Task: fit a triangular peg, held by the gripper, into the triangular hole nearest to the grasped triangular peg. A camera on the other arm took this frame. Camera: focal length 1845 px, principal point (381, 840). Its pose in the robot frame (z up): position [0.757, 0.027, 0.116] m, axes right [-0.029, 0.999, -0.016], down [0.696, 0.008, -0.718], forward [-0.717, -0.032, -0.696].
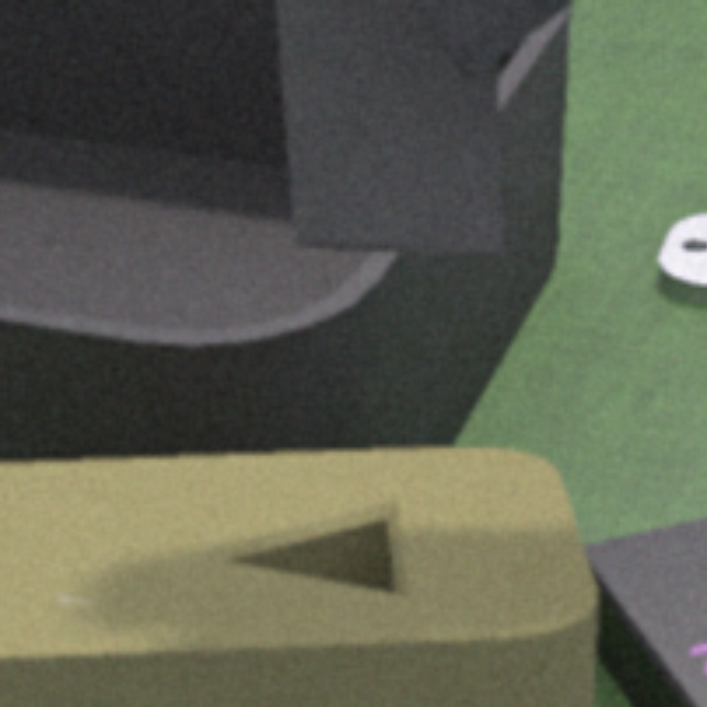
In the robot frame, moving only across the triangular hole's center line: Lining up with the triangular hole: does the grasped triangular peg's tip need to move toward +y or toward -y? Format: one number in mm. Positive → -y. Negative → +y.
7.0
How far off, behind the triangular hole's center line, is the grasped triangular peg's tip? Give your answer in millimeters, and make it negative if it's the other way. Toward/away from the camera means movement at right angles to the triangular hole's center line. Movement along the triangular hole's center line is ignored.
-3.0
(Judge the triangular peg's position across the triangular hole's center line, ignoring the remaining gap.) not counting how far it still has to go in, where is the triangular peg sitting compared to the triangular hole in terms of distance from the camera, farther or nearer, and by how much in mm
nearer, 3.0 mm
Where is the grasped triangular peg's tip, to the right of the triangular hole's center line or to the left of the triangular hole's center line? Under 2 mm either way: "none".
right
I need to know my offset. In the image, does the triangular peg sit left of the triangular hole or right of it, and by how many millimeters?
Right of it, 6.9 mm
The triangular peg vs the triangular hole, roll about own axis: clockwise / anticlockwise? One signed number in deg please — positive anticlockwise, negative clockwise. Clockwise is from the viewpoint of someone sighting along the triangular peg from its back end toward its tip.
3
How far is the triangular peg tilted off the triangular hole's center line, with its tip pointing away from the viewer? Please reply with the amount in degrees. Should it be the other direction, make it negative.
-2
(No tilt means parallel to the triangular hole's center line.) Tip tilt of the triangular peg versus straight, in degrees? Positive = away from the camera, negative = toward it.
-2°
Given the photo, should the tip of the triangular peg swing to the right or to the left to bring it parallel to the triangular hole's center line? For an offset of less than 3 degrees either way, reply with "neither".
neither
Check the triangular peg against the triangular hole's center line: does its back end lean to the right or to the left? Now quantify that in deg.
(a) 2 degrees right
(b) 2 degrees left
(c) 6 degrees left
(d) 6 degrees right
b
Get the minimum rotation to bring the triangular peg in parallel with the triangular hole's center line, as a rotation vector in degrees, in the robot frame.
[-2, 2, 0]
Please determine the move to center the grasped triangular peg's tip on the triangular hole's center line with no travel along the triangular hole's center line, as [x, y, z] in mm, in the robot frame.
[-2.6, -7.0, -0.7]
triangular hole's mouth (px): (332, 548)
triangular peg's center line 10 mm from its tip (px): (416, 75)
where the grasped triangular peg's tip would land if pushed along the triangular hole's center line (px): (427, 562)
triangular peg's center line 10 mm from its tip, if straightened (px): (421, 76)
